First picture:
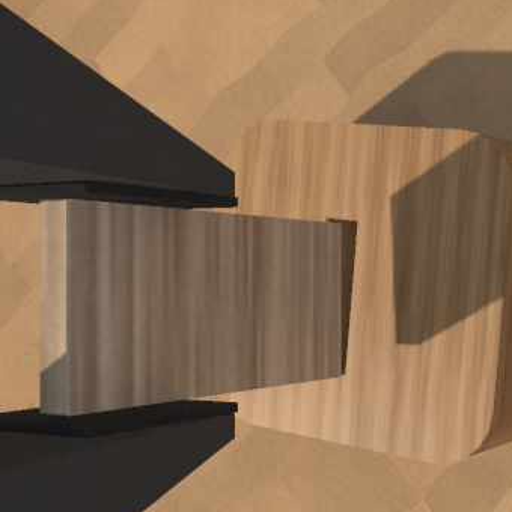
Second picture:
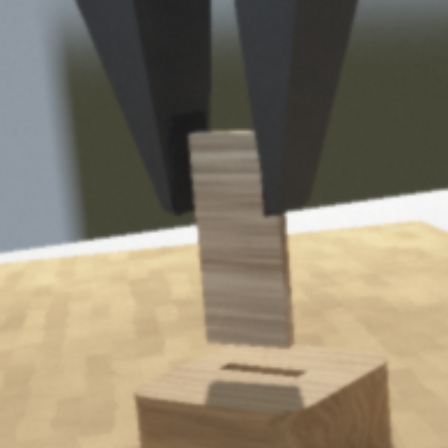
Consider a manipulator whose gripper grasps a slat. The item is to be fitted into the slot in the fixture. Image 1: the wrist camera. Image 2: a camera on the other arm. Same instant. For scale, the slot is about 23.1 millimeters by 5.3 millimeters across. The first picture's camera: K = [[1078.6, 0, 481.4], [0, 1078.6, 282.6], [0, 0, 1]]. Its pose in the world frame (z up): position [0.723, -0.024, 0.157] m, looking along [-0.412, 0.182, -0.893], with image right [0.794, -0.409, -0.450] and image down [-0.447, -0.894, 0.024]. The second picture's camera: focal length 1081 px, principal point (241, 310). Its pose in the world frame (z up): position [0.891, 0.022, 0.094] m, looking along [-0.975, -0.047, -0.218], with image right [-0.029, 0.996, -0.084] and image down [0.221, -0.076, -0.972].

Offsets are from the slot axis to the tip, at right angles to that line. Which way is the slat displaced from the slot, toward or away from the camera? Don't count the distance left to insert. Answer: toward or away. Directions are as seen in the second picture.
toward
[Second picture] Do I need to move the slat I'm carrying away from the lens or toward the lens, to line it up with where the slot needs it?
I need to move it away from the lens.
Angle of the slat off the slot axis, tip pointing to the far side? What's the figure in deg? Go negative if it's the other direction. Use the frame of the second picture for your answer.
2
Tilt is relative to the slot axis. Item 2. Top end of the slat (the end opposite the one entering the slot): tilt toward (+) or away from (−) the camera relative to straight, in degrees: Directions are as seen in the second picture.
2°
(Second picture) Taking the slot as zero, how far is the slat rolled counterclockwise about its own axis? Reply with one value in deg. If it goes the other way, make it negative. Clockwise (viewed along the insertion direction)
6
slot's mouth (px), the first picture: (335, 295)
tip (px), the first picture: (330, 300)
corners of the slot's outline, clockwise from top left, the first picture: (327, 218), (357, 221), (344, 374), (315, 368)
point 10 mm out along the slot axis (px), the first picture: (295, 298)
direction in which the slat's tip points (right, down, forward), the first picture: [0.43, 0.00, 0.90]
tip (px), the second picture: (250, 344)
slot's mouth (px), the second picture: (262, 369)
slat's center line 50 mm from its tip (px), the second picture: (234, 132)
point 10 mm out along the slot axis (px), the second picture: (258, 330)
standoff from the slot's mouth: 8 mm
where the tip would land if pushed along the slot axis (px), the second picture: (252, 374)
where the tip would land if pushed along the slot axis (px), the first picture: (359, 298)
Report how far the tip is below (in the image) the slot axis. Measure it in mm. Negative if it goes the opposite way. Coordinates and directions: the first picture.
1
